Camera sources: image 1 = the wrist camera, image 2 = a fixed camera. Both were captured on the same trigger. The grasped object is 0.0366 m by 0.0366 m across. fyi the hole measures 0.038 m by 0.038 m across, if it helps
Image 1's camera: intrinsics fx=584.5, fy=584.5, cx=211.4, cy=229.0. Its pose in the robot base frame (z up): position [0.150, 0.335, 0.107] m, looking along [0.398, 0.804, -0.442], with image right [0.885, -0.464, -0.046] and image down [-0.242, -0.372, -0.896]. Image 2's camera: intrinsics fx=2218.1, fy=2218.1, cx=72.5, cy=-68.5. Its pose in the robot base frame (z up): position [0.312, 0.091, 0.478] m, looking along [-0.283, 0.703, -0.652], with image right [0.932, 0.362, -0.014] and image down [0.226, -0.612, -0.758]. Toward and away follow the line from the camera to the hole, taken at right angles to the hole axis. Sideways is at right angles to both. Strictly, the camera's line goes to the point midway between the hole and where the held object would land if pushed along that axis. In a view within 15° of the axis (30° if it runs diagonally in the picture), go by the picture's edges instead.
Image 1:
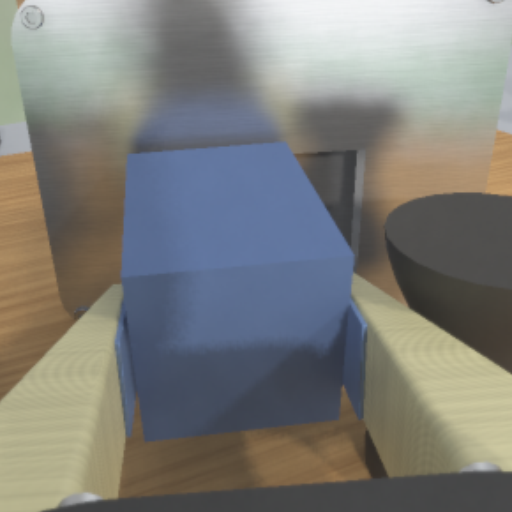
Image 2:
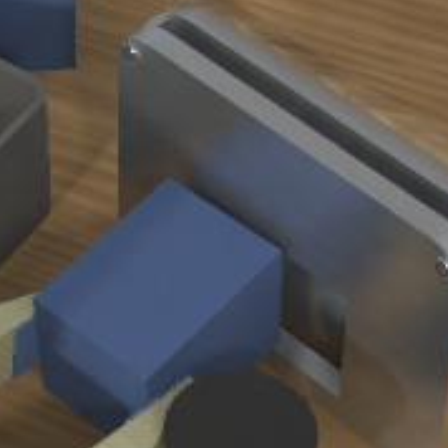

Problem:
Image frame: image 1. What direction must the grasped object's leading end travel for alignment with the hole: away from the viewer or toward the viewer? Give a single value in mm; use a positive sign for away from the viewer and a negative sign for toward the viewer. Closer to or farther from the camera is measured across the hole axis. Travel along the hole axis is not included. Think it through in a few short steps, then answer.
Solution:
Image 1: leading end at [210, 217], hole at [285, 226]
Image 2: leading end at [224, 259], hole at [285, 307]
Let g be the gap along the axis, d the offset away from image 1's camera, and s the offset to the right in image 1
s ≈ -17.6 mm
In image 1 it looks -8.4 mm out along the axis: 0.46 g + 0.88 d + 0.11 s = -8.4
In image 2 it looks 4.2 mm out along the axis: 0.86 g + 0.39 d - 0.32 s = 4.2
Solving: g = 2.2 mm, d = -8.5 mm
Final answer: 8.5
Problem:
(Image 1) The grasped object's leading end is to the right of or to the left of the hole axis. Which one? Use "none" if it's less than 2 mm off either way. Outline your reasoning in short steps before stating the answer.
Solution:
Leading end at [210, 217], hole at [285, 226]
Gap along the axis ≈ 2.2 mm
Pushed straight in, it lands at [210, 214]
Its miss has a component of 70.4 px to the left
Scale that way ≈ 4.01 px/mm
Offset = 70.4 / 4.01 = 17.6 mm
Final answer: left
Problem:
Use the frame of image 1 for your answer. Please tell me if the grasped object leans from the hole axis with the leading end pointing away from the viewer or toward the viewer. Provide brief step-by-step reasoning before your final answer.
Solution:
If it were straight, the grasped object would be seen about 25° from end-on
It's seen about 29° from end-on
Its back end leans 29 - 25 = 4° away from the viewer, so its leading end points toward the viewer
Final answer: toward
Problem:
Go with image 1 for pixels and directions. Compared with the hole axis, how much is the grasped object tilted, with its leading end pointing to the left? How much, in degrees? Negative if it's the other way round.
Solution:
2
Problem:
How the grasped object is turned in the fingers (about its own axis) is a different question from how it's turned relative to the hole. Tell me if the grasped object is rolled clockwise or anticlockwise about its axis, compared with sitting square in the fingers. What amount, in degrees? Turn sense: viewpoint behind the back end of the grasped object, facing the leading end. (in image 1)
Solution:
0°
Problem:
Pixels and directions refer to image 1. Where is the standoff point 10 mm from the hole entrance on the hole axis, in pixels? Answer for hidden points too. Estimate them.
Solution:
[292, 244]
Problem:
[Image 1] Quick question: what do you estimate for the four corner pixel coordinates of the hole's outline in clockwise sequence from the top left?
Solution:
[206, 159], [365, 149], [355, 285], [214, 294]
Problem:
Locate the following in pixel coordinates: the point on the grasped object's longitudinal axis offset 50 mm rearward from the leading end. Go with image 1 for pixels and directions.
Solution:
[241, 356]
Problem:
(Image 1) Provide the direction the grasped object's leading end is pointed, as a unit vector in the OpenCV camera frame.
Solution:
[-0.11, -0.49, 0.87]
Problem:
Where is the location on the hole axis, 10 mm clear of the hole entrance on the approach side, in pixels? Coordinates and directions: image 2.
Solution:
[258, 329]
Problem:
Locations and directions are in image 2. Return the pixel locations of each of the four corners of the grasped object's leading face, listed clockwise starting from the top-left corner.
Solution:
[168, 177], [281, 250], [280, 340], [172, 267]
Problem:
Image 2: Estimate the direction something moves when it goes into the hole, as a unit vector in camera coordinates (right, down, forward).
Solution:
[0.72, -0.46, 0.52]
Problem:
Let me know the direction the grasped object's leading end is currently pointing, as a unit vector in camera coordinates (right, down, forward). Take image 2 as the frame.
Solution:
[0.68, -0.53, 0.51]
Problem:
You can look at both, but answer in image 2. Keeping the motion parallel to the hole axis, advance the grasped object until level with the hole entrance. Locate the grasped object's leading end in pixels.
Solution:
[230, 254]
